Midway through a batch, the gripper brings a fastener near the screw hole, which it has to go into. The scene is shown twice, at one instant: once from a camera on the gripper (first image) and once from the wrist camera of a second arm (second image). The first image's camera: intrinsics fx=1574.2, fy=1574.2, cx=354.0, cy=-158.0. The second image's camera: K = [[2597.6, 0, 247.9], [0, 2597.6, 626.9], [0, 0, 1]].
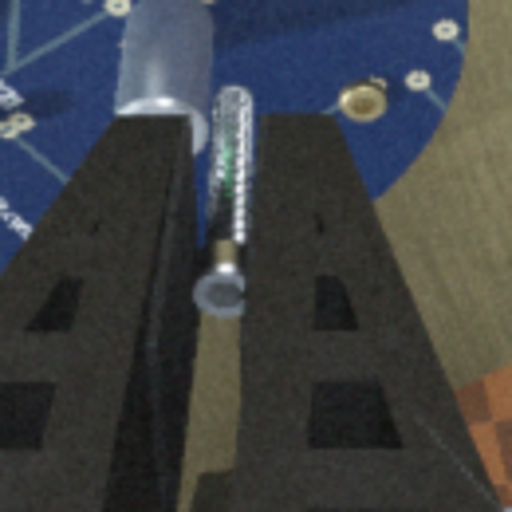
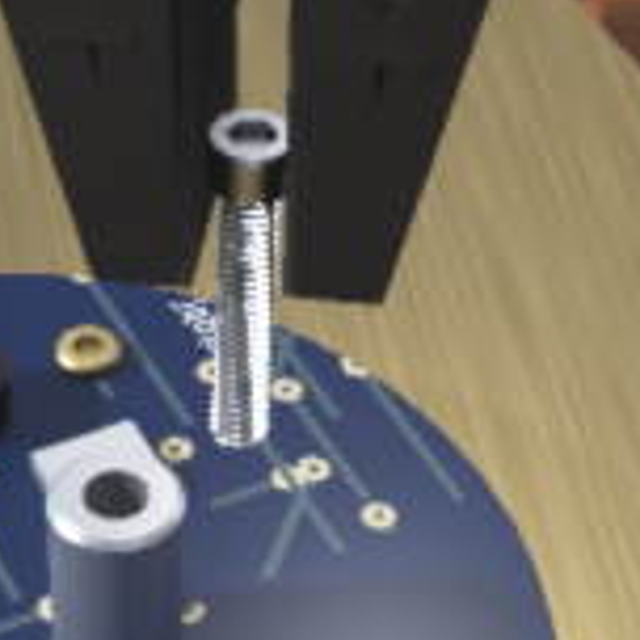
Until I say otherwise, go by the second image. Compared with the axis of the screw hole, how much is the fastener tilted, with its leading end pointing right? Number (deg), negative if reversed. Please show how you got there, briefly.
Leading end at (239, 431)
10 mm back along its center line: (246, 284)
If it were straight, that would be at (244, 292)
The difference has a component of 1.5 px right
At about 19.77 px/mm, that's 1.5 / 19.77 = 0.1 mm
Its rear end leans asin(0.1 / 10) = 1° that way, so its leading end points left
=> -1
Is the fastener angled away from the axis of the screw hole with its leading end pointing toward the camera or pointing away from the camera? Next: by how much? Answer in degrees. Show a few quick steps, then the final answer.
Leading end at (239, 431)
10 mm back along its center line: (246, 284)
If it were straight, that would be at (244, 292)
The difference has a component of 8.0 px away from the camera
At about 13.38 px/mm, that's 8.0 / 13.38 = 0.6 mm
Its rear end leans asin(0.6 / 10) = 3° that way, so its leading end points toward the camera
=> 3 deg toward
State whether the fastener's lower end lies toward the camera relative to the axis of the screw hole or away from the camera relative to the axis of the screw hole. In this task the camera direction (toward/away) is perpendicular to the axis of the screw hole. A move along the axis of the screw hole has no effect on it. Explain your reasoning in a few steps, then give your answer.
The second image: leading end at (239, 431), screw hole at (115, 494)
The first image: leading end at (233, 99), screw hole at (159, 136)
Let g be the gap along the axis, d the offset away from the second image's camera, and s the offset to the right in the second image
s ≈ 6.5 mm
In the second image it looks 3.3 mm out along the axis: 0.69 g + 0.73 d - 0.03 s = 3.3
In the first image it looks -3.0 mm out along the axis: 0.71 g - 0.68 d - 0.2 s = -3.0
Solving: g = 1.1 mm, d = 3.7 mm
=> Away
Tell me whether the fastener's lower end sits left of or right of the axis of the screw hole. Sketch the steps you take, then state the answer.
Leading end at (239, 431), screw hole at (115, 494)
Gap along the axis ≈ 1.1 mm
Pushed straight in, it lands at (239, 446)
Its miss has a component of 122.5 px right
Scale that way ≈ 18.8 px/mm
Offset = 122.5 / 18.8 = 6.5 mm
=> Right
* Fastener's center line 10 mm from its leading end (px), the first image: (229, 194)
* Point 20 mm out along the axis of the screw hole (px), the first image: (139, 353)
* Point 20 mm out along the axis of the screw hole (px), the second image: (111, 201)
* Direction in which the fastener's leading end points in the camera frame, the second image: [-0.04, 0.69, 0.72]
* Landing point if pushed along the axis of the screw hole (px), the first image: (234, 89)
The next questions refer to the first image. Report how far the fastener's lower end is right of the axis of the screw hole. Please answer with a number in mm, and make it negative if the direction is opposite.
5.4
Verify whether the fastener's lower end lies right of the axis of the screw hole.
Yes
